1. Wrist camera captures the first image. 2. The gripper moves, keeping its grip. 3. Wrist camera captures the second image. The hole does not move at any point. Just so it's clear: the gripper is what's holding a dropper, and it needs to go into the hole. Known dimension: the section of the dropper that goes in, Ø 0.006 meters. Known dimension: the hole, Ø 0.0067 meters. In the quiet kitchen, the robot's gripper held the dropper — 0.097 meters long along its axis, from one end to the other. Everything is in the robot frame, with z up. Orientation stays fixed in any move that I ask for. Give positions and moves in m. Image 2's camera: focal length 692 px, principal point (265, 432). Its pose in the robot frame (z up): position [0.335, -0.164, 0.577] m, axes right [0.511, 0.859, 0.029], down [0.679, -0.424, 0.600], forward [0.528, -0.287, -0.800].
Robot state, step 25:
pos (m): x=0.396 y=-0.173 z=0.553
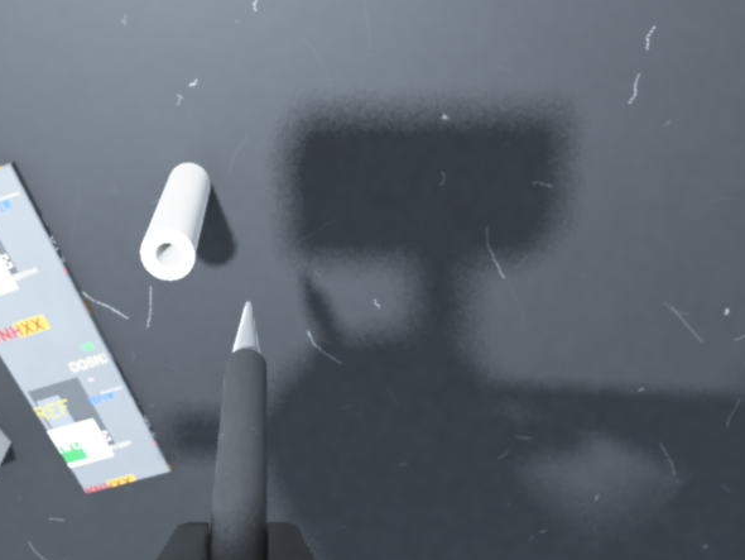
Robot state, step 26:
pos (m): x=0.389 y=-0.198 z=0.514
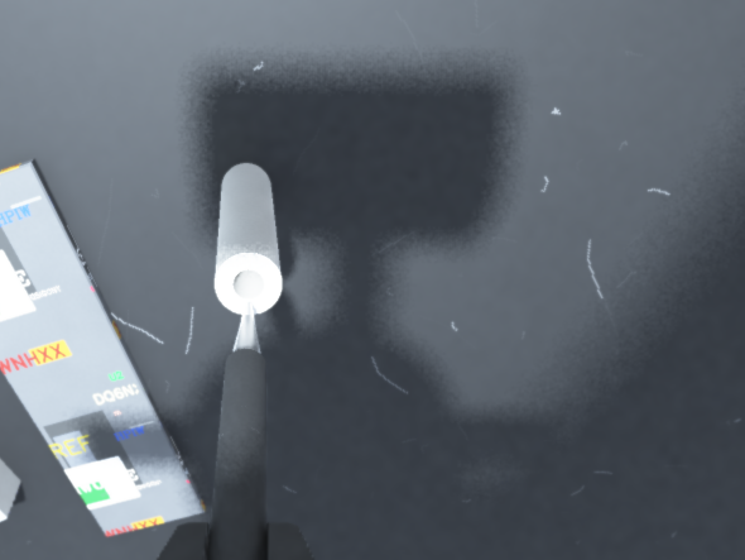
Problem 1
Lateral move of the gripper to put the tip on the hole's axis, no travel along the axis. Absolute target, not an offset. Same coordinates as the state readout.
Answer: x=0.386 y=-0.196 z=0.514
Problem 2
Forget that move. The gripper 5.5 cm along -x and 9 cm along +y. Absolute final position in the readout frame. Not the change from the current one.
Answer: x=0.334 y=-0.108 z=0.514
